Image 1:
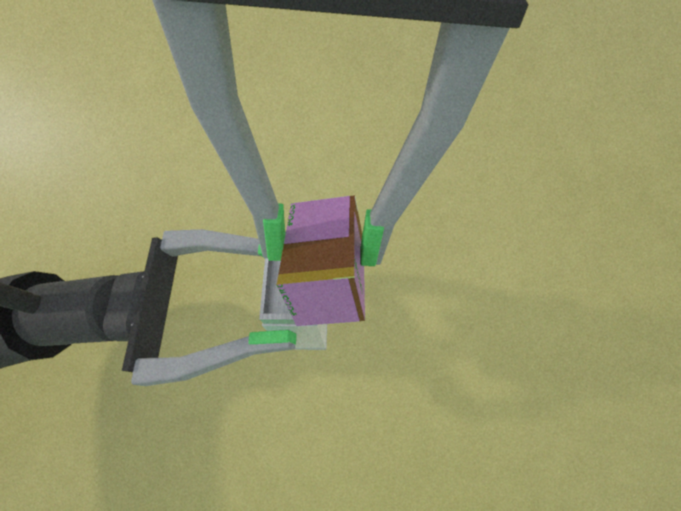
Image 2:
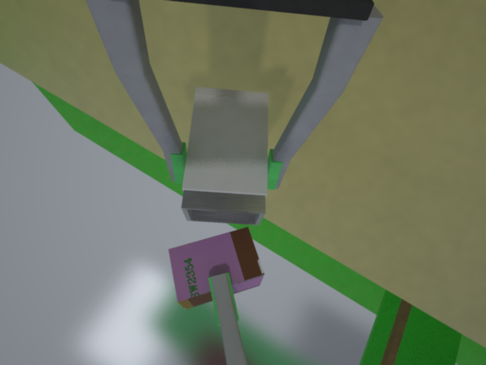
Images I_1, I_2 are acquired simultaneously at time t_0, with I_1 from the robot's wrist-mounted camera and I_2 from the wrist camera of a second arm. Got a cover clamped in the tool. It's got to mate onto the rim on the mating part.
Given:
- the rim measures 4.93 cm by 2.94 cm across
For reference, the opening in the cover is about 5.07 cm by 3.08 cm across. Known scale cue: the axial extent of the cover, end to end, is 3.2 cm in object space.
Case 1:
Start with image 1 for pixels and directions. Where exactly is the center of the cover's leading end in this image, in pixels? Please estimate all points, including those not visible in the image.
(332, 280)
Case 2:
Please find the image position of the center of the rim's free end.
(289, 276)
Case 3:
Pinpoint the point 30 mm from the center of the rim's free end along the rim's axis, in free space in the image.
(280, 254)
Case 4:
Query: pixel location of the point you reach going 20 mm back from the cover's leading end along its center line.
(324, 254)
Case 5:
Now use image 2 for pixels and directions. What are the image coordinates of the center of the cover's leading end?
(210, 245)
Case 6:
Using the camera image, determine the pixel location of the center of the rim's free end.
(223, 217)
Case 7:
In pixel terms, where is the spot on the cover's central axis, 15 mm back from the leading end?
(216, 266)
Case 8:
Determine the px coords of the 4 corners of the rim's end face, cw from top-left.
(181, 207), (265, 213), (259, 225), (186, 220)
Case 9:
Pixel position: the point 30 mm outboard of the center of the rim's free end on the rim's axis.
(219, 266)
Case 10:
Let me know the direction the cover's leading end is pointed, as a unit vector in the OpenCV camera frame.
[-0.30, -0.82, 0.49]
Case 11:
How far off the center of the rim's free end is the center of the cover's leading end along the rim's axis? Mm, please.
14.1 mm
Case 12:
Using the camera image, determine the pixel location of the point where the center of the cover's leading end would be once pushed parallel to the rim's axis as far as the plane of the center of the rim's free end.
(212, 226)
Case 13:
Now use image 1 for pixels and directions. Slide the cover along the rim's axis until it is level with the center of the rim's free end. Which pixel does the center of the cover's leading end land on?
(334, 288)
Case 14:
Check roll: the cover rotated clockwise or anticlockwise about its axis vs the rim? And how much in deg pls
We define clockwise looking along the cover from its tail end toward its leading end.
1.1 degrees anticlockwise
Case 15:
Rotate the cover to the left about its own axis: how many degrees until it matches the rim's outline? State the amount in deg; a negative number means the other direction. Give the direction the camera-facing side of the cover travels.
1.1
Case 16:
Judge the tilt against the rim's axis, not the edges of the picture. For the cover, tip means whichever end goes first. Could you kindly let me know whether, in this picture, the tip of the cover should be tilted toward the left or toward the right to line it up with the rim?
The tip should be tilted toward the left.
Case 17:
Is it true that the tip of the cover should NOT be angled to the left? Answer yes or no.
no
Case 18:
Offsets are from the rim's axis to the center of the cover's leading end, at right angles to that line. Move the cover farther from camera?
Yes
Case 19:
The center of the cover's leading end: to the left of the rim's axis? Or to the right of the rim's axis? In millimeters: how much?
21.6 mm right
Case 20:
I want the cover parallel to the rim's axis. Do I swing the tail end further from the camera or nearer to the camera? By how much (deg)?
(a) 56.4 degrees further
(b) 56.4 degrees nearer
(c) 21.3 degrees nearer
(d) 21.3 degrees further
c
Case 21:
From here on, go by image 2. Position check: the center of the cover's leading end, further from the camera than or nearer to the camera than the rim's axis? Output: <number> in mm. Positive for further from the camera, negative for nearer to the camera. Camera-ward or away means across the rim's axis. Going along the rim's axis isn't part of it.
25.3
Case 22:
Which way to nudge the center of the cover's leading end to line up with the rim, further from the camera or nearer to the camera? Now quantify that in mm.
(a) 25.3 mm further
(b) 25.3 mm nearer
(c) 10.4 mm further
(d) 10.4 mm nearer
b
